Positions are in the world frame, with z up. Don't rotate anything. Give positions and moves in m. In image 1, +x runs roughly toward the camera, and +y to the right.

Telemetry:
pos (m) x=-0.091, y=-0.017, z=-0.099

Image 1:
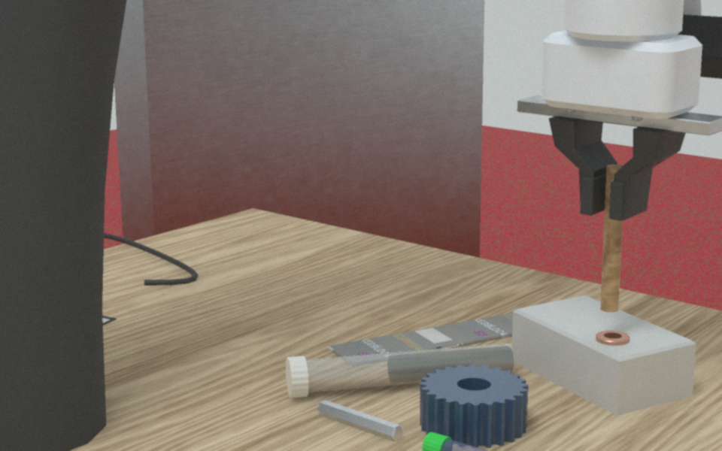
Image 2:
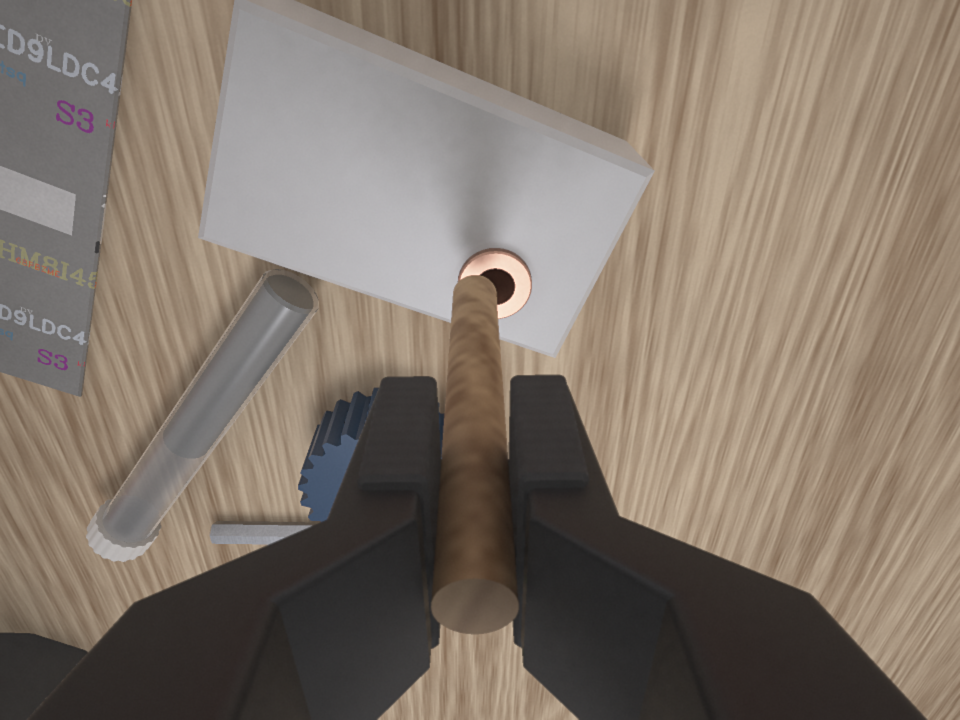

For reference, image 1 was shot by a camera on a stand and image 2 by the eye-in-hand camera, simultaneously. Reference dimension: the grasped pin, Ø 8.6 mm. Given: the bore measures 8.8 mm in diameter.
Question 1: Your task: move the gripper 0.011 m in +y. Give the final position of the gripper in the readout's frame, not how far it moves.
x=-0.091, y=-0.006, z=-0.099
